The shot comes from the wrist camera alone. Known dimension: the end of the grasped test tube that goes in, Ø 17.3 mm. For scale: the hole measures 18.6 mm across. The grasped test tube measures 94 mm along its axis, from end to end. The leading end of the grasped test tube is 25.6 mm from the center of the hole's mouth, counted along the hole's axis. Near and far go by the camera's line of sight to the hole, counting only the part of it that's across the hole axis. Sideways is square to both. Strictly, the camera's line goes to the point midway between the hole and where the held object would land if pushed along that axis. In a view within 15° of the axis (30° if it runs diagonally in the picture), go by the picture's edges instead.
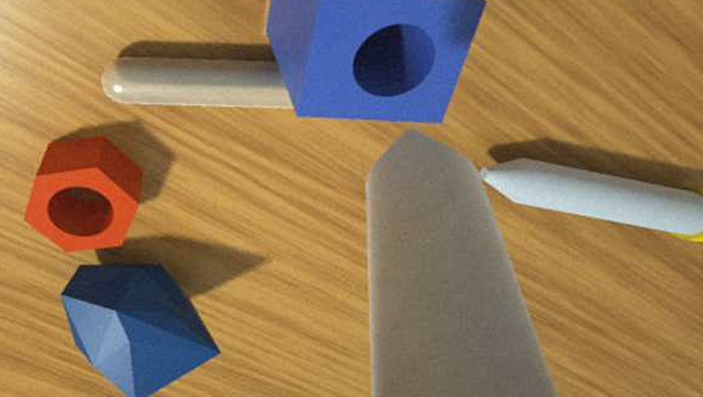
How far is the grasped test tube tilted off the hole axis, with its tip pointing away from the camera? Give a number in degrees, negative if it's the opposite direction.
12

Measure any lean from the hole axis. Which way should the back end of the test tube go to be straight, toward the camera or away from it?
Away from the camera, by 12°.

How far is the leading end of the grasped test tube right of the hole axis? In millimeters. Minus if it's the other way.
-6.0

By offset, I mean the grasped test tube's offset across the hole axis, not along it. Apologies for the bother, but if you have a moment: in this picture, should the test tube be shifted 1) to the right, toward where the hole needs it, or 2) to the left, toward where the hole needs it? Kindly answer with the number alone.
1

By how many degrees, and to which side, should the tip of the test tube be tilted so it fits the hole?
11° to the left

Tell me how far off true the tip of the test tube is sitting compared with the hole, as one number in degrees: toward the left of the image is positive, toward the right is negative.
-11°

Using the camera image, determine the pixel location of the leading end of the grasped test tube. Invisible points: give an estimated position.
[412, 138]

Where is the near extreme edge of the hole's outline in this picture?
[373, 33]

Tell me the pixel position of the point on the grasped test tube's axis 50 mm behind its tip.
[457, 382]

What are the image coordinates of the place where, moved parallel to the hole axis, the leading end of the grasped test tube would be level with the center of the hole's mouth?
[369, 76]
